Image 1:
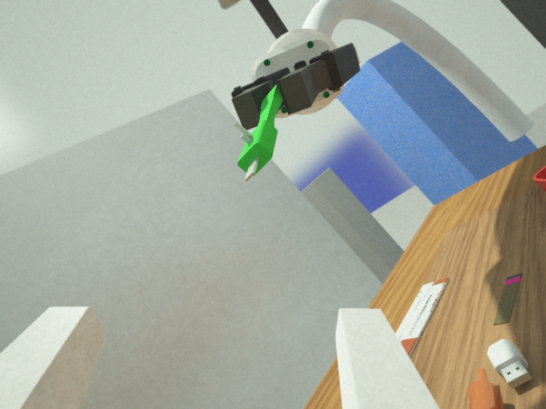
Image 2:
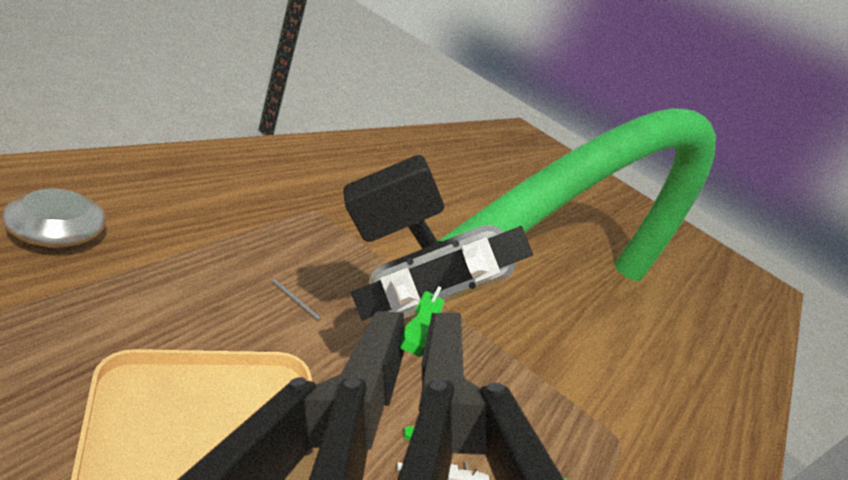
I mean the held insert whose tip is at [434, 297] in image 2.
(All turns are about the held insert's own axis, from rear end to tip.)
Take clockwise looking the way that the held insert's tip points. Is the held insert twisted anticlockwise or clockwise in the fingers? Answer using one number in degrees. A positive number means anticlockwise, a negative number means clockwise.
-26.7
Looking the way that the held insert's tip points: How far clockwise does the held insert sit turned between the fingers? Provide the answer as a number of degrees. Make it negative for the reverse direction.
+26.7
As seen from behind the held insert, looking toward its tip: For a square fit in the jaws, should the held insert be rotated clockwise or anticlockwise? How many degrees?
26.7 degrees anticlockwise
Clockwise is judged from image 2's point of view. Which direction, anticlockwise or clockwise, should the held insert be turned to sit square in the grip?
anticlockwise
